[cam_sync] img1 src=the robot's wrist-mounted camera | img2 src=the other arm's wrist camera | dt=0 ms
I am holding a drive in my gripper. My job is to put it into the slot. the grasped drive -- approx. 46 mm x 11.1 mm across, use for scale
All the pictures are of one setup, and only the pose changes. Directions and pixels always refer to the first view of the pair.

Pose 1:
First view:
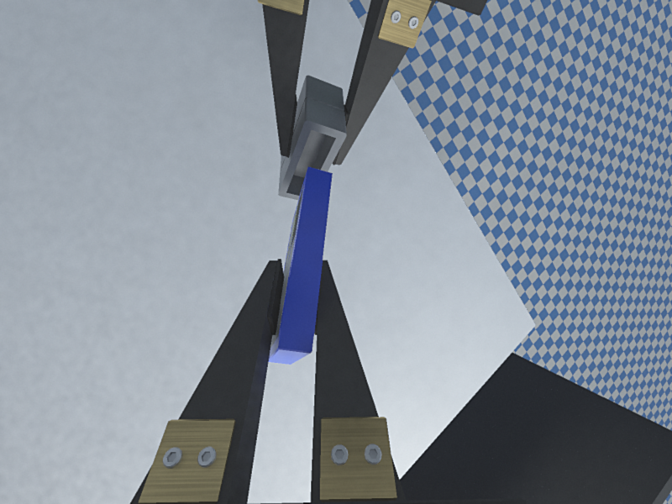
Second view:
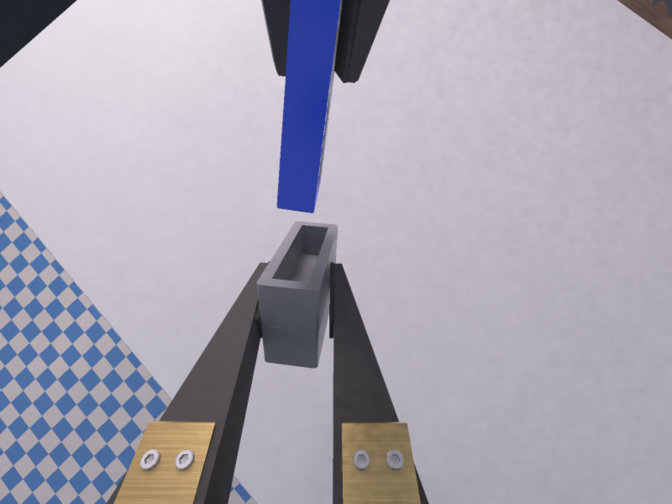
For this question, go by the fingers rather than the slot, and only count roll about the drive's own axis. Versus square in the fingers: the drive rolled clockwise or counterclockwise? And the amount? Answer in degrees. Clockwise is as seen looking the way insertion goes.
15 degrees clockwise
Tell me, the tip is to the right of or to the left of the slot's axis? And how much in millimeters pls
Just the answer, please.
0.8 mm right
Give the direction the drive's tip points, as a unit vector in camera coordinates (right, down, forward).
[0.08, -0.89, 0.45]

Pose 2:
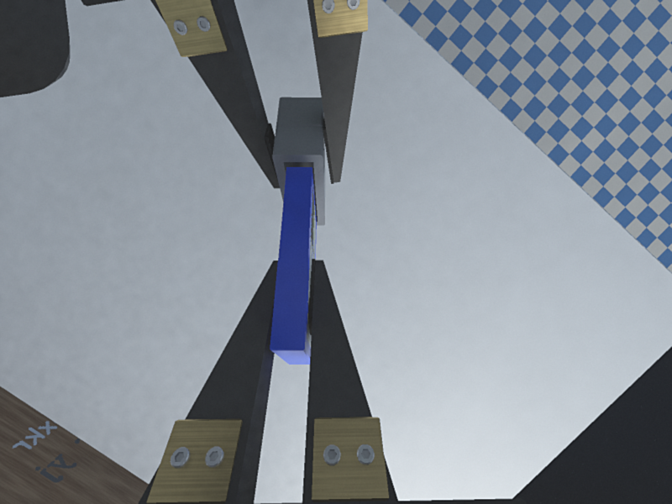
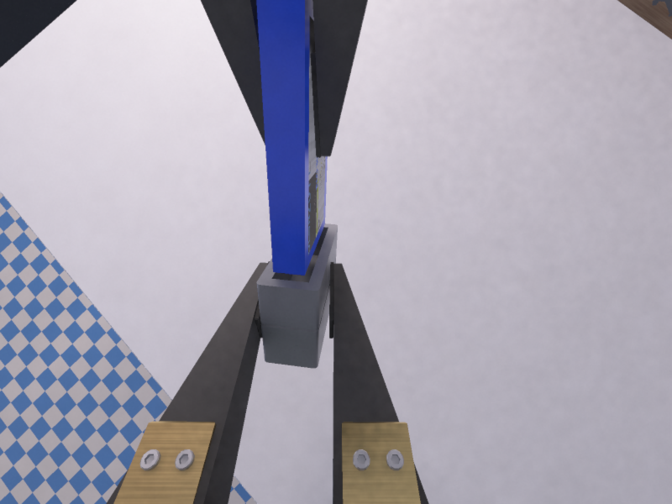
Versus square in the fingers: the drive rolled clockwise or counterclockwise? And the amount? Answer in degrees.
0 degrees
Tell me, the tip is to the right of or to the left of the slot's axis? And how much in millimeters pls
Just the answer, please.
0.4 mm right
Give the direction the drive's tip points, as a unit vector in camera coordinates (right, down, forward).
[-0.01, -0.90, 0.45]

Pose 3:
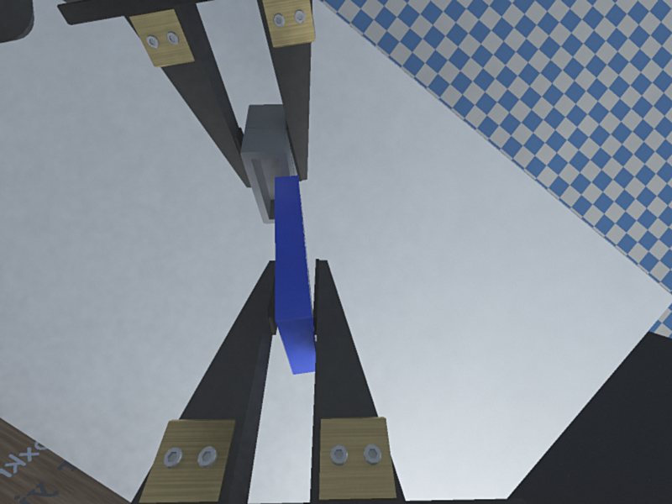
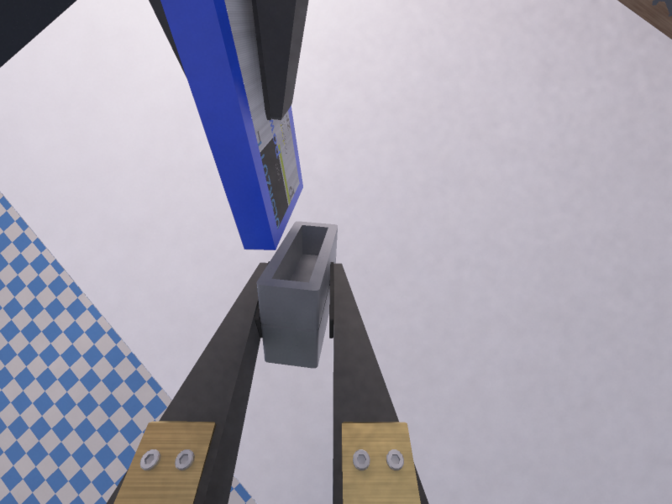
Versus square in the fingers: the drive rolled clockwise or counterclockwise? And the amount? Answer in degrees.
1 degree counterclockwise
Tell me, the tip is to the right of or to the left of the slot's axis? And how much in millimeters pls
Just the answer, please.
10.7 mm right
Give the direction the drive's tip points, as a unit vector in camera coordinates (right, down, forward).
[-0.14, -0.74, 0.66]
